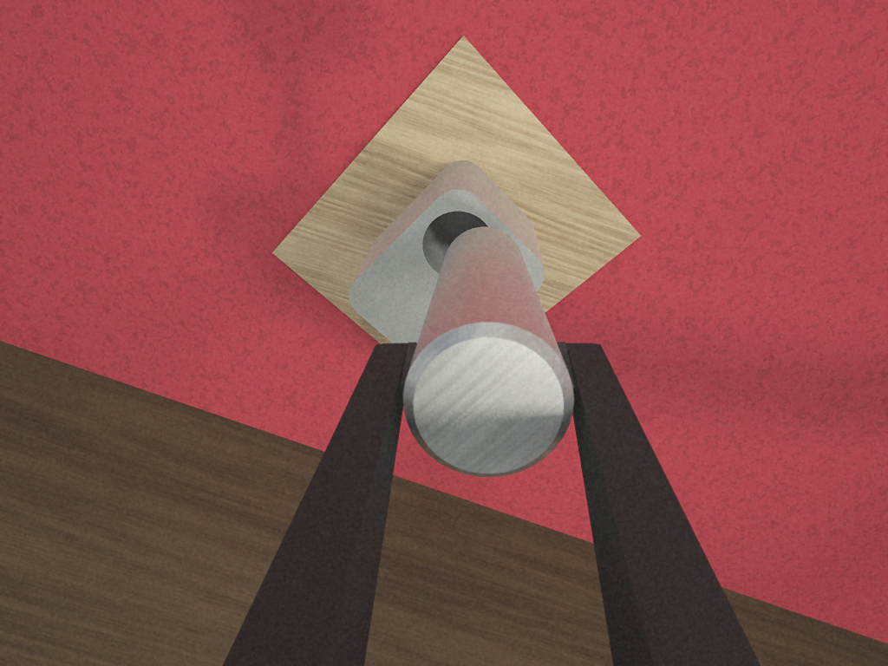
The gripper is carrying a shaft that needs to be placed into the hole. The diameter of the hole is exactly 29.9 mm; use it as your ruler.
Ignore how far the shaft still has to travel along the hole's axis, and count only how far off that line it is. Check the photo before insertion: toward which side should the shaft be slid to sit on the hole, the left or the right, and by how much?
The left, 10.5 mm

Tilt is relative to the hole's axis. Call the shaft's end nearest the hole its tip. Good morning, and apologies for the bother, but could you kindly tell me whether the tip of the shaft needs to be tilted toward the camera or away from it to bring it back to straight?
Toward

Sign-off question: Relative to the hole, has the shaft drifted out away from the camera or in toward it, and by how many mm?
In toward the camera, 2.2 mm
